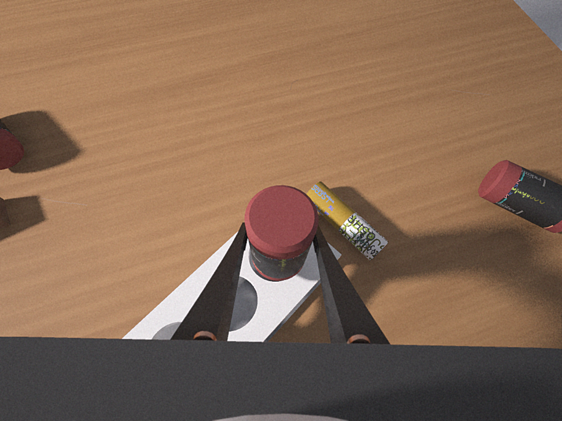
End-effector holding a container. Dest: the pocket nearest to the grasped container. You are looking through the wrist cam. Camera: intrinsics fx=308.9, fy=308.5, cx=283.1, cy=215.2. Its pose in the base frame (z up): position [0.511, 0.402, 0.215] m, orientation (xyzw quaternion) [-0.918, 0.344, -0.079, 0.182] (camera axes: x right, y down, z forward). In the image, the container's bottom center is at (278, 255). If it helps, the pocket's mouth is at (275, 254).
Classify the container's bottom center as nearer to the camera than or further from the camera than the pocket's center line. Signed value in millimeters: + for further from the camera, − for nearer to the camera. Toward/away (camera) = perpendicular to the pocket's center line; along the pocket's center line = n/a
-2.8

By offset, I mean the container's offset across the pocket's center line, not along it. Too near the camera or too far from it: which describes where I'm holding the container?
Too near the camera.

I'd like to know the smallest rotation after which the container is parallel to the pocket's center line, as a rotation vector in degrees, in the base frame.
[0, -1, 0]

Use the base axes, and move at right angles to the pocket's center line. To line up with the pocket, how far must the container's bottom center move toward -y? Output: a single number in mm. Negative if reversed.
-3.4

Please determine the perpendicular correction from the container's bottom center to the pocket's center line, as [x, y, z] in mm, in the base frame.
[0.3, 3.4, 0.0]

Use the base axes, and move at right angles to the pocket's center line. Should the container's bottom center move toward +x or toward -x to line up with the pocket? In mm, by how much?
+x, 0.3 mm

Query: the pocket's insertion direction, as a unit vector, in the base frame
[0.00, 0.00, -1.00]

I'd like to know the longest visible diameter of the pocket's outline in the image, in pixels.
54 px

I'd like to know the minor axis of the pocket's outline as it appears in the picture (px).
52 px

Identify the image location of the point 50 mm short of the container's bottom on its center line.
(281, 222)

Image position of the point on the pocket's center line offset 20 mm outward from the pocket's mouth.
(275, 245)

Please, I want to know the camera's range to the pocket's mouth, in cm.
19.3 cm

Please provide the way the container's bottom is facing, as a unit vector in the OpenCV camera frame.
[-0.04, 0.40, 0.91]

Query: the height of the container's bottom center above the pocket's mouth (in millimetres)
9.6 mm

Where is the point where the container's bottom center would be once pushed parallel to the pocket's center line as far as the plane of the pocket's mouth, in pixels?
(278, 259)

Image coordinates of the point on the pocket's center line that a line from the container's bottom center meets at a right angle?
(275, 250)
